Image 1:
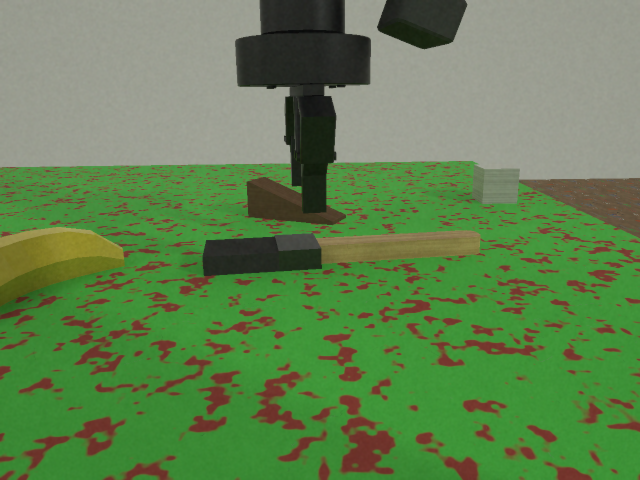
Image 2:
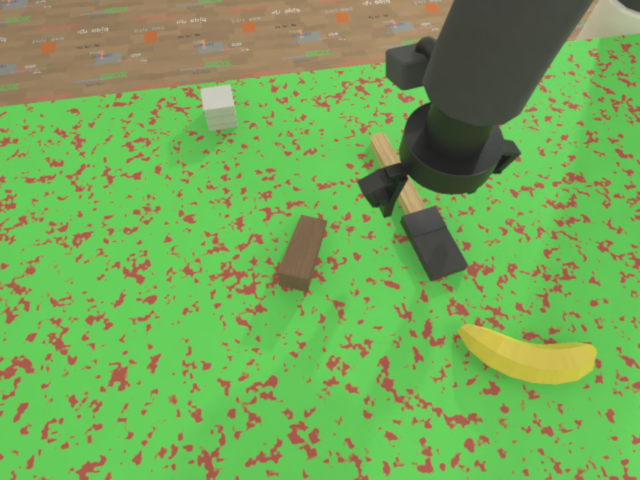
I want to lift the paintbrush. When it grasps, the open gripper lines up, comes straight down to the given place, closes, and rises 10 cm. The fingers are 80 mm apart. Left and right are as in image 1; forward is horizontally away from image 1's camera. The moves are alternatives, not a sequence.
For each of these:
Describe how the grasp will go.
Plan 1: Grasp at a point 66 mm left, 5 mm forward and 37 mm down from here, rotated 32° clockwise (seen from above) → It slips out as the fingers close.
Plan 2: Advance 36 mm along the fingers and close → It's held firmly, and lifts cleanly.
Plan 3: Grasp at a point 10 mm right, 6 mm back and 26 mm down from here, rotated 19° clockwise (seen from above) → The fingers miss it, and close on air.
